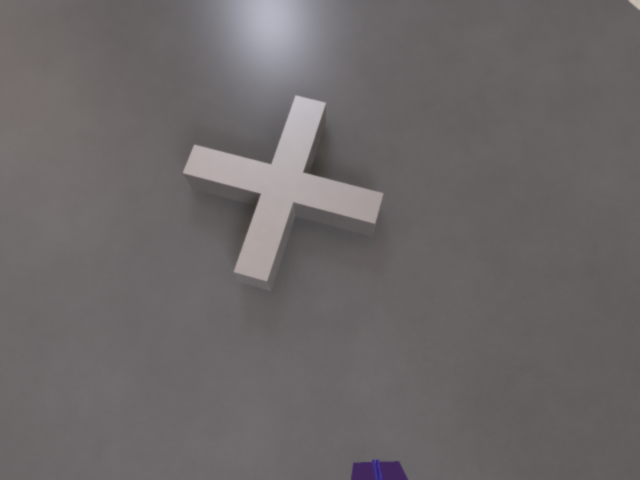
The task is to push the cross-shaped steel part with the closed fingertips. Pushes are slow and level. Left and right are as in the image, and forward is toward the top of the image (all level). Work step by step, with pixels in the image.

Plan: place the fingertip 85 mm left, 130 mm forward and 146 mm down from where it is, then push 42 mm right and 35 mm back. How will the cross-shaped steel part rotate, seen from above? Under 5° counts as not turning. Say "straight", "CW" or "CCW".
Center of mass: (283, 190)
Path: (191, 199) to (266, 260)
Looking along the push, its line passes 36 mm right of the center of mass.
Pushing on the right turns it counterclockwise.
Answer: CCW
